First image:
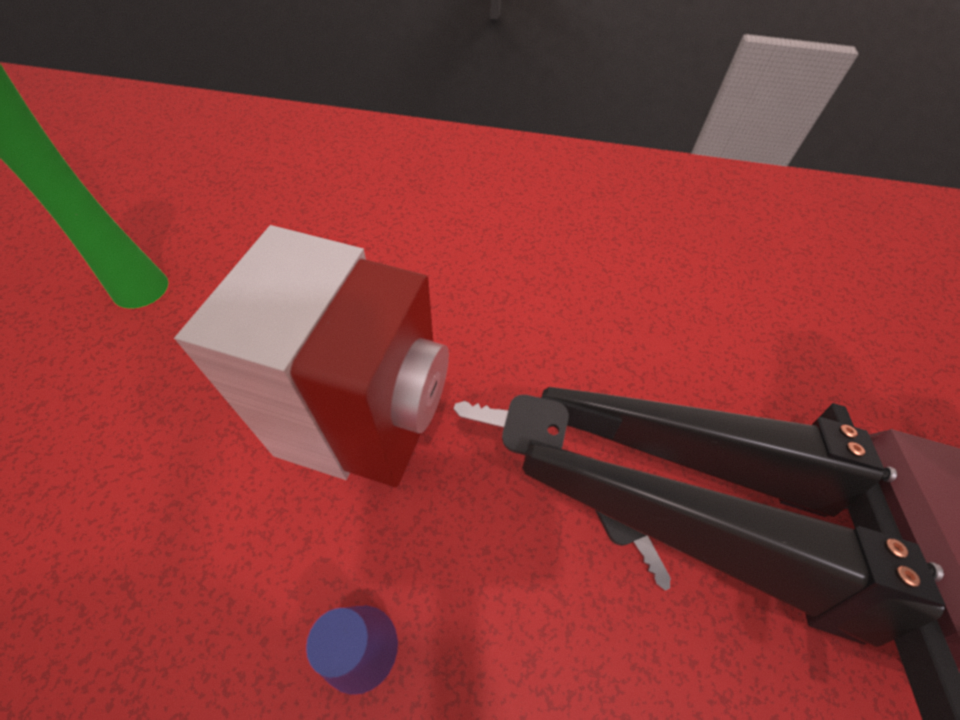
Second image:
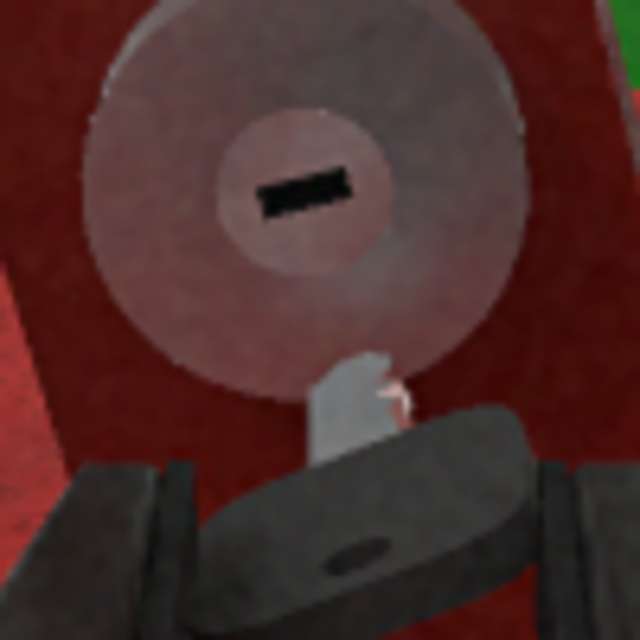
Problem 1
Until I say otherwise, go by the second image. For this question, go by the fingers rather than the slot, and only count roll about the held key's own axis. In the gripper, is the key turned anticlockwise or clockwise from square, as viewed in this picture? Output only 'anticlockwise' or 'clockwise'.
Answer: anticlockwise
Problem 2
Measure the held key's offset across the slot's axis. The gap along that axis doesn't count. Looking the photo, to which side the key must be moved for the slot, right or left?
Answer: Left
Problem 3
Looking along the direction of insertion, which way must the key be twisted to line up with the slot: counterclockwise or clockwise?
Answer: clockwise
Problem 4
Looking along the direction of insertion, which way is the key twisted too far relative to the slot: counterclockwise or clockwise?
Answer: counterclockwise
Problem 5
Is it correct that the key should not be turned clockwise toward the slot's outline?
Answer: No
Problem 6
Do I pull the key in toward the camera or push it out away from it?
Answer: Pull it in toward the camera, 10.0 mm.
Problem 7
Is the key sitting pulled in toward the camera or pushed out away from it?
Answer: Pushed out away from the camera, 10.0 mm.
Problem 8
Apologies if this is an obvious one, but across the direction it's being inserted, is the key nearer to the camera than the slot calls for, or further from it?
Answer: further
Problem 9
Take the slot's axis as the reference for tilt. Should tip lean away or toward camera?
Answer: toward
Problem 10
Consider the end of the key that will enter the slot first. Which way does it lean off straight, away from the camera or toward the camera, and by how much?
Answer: Away from the camera, 3°
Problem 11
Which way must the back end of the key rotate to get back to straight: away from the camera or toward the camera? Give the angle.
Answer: Away from the camera, 3°
